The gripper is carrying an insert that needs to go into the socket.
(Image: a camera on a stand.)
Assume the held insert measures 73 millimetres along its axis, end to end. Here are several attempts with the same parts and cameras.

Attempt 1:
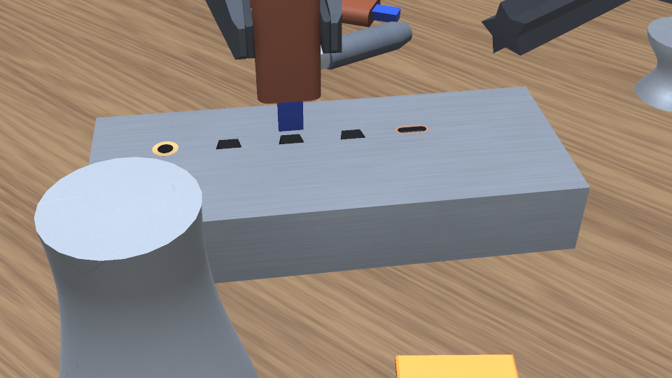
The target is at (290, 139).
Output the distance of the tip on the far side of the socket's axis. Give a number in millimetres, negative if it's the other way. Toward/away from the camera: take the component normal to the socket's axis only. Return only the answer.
0

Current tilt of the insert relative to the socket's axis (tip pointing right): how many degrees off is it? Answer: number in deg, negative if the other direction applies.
0.0

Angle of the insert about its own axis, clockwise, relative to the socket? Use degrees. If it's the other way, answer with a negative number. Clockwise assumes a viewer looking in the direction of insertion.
0.0

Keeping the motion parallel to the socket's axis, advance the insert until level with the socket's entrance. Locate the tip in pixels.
(290, 139)

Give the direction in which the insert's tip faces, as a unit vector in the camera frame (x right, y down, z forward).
[0.00, 0.79, 0.61]

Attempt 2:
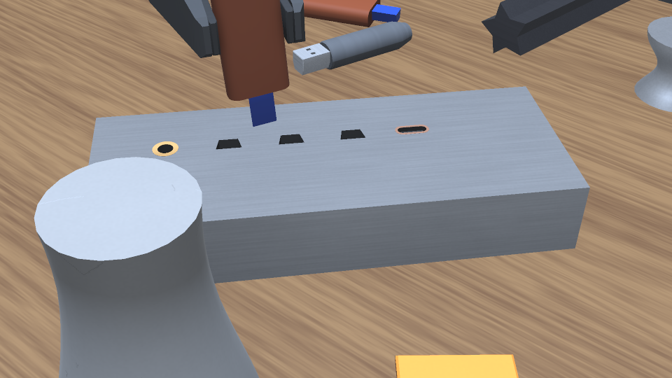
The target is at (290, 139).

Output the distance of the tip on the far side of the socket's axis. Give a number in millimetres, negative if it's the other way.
2

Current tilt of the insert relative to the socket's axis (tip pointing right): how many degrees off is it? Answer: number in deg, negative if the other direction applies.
3.9

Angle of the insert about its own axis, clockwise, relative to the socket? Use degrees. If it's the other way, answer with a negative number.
-13.2

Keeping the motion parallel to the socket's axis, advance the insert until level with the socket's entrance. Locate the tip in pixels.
(263, 135)

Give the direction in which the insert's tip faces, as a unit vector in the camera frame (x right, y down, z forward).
[0.06, 0.78, 0.62]

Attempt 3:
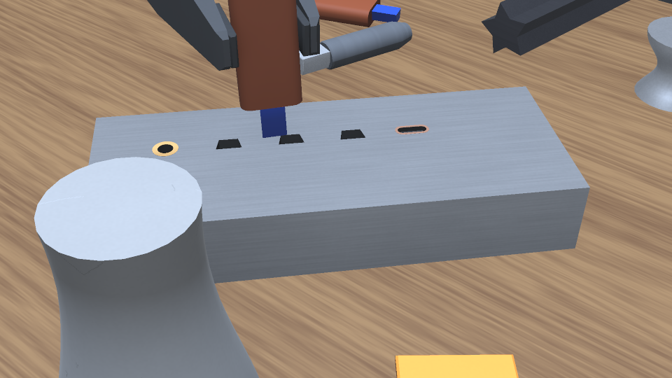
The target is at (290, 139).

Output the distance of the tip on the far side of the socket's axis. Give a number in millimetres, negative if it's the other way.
3

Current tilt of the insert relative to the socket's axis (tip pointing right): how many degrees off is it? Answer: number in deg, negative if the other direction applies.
1.8

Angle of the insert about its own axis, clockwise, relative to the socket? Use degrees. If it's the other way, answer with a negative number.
-3.4

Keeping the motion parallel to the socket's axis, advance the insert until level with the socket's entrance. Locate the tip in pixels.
(273, 133)

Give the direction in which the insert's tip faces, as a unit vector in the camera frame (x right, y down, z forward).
[0.03, 0.80, 0.60]

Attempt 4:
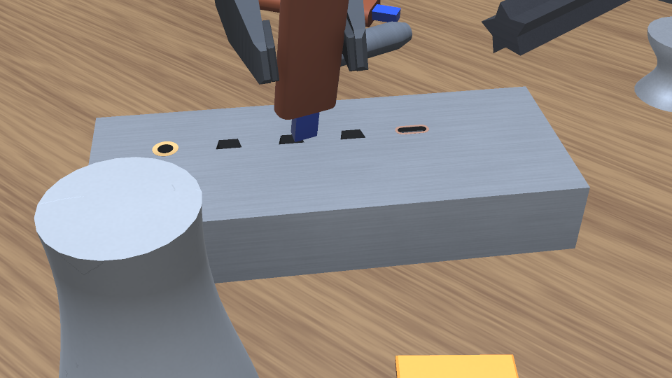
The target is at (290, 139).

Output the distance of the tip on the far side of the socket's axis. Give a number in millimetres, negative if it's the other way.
-2

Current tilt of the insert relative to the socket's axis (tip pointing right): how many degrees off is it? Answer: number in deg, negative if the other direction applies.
-5.1

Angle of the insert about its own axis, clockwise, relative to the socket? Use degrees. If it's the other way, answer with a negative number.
-20.5

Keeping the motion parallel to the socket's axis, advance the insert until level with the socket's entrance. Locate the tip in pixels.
(302, 142)

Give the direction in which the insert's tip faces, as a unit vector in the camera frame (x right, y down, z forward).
[-0.10, 0.71, 0.70]

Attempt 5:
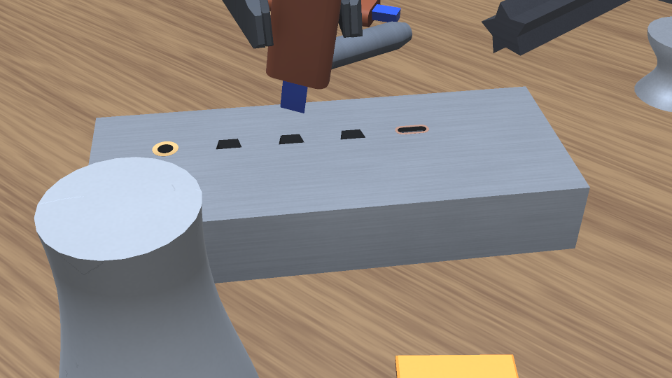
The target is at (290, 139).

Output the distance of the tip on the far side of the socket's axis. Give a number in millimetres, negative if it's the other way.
3

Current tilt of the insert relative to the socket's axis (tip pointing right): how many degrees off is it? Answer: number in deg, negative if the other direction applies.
-6.8

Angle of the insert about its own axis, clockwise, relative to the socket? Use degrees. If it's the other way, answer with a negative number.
21.9

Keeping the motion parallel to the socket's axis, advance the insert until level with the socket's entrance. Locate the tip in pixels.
(295, 134)

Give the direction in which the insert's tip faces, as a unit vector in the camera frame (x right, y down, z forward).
[-0.13, 0.73, 0.68]

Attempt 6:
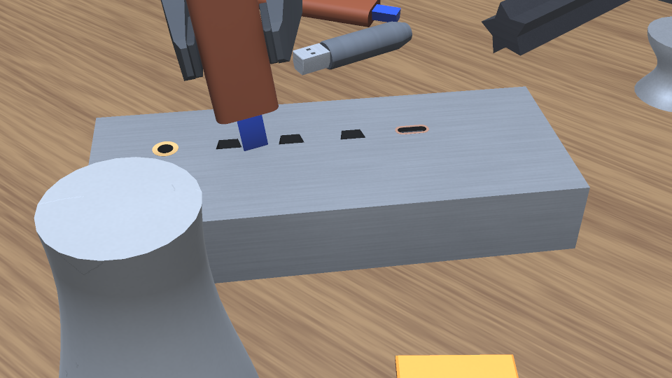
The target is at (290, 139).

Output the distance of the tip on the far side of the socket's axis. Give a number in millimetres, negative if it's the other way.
-4

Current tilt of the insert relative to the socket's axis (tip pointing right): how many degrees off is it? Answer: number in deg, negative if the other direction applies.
7.7

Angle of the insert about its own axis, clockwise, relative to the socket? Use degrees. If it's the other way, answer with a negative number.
-9.8

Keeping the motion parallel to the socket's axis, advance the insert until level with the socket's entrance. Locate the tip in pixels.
(254, 147)

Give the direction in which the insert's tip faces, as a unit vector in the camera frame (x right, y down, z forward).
[0.14, 0.83, 0.54]

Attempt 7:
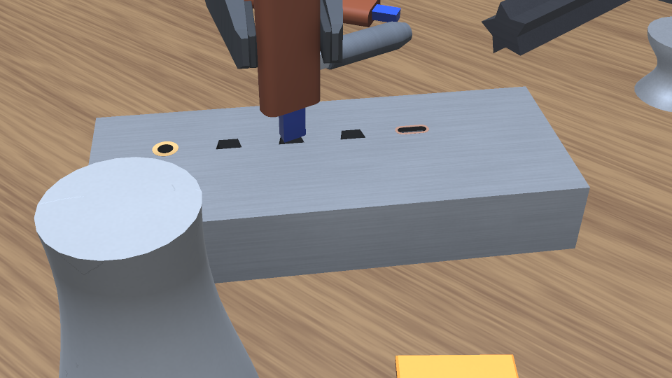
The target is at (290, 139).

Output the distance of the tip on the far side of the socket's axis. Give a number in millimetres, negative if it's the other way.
-1

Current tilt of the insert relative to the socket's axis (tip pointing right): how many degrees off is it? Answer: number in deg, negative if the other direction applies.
-0.4

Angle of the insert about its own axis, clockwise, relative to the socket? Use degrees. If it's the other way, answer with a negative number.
-24.7

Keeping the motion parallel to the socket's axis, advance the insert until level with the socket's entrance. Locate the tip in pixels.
(291, 141)

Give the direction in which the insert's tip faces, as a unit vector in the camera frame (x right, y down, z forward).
[-0.01, 0.79, 0.61]

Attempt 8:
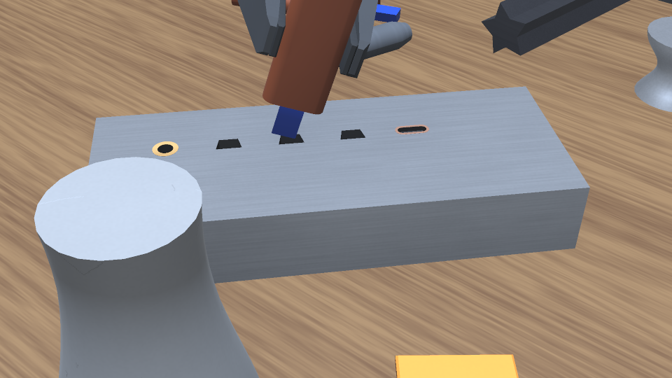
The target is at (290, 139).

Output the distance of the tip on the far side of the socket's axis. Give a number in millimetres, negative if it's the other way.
2

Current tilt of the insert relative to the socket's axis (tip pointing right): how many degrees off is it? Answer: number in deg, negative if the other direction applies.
-17.3

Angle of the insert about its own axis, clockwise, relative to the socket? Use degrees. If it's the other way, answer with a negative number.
5.7

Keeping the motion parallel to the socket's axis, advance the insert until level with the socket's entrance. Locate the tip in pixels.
(283, 135)

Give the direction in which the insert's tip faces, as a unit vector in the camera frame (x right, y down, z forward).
[-0.30, 0.76, 0.57]
